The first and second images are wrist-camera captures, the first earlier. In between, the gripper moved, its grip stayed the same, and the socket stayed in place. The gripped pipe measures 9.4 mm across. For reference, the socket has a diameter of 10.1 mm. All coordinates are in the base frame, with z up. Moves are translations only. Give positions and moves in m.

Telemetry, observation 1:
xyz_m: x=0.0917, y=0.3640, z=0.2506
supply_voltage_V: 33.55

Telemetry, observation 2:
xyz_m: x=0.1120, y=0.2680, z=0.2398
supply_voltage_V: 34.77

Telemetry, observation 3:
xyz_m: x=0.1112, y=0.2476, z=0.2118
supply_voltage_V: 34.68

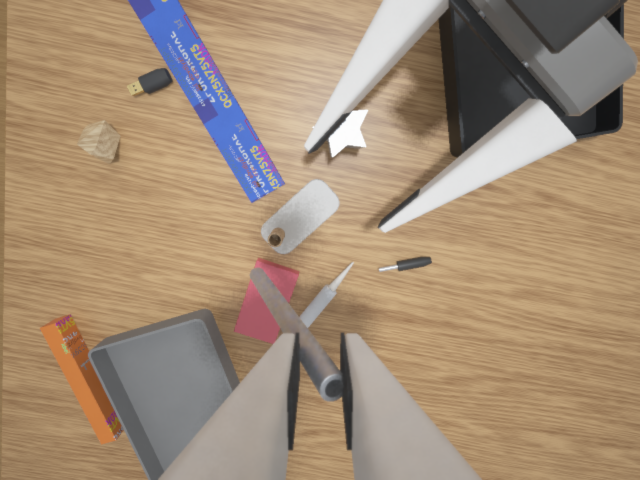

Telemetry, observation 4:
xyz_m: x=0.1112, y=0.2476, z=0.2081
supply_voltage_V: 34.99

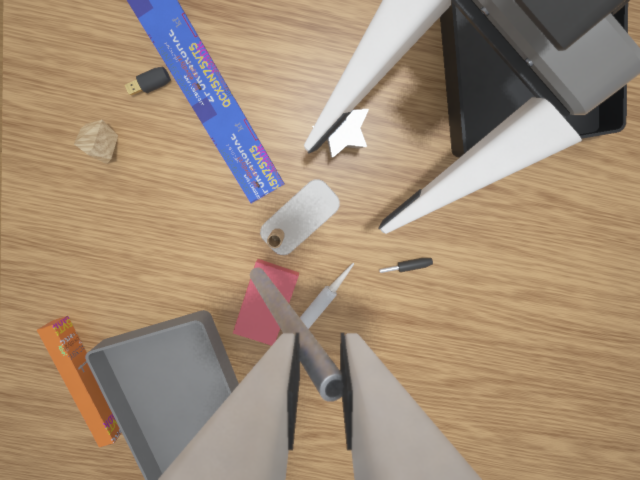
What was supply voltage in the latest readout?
34.99 V
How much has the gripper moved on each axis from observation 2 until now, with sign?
x=-0.0008, y=-0.0204, z=-0.0317
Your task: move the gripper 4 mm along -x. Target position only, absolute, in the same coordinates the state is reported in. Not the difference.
x=0.1072, y=0.2476, z=0.2081
